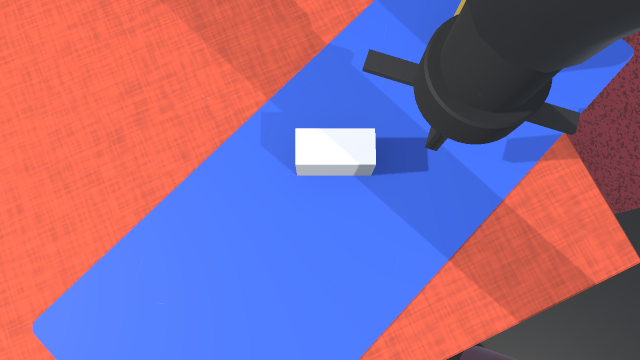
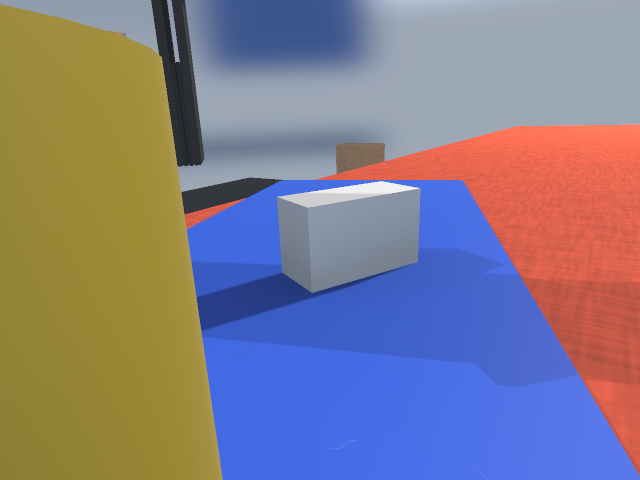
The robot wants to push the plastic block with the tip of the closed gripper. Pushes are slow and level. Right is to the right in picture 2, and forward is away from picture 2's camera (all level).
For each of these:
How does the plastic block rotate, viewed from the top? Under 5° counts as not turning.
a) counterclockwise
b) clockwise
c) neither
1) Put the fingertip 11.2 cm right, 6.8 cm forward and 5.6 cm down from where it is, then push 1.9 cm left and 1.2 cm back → c
